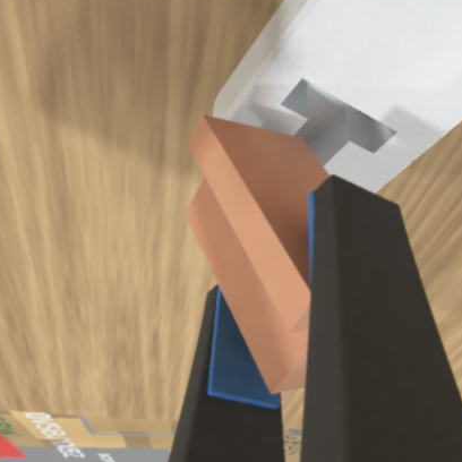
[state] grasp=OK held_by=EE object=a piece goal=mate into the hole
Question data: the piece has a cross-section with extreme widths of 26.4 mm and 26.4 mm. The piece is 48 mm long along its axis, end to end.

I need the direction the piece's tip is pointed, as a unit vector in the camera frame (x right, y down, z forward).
[-0.45, -0.68, 0.58]
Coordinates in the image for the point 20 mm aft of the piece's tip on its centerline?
(265, 235)
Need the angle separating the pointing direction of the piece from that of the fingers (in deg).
26
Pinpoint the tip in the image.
(229, 173)
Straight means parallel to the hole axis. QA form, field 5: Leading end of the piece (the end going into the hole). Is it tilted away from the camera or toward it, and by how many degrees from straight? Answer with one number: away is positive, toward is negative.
3°
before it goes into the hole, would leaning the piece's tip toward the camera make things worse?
no
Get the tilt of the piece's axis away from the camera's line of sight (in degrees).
47
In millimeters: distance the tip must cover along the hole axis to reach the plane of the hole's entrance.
10 mm
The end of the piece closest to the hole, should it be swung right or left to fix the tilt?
It should be swung right.
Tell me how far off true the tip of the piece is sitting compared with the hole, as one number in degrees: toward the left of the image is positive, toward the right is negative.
26°
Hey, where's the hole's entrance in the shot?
(316, 143)
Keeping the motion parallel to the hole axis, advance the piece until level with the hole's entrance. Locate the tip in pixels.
(232, 144)
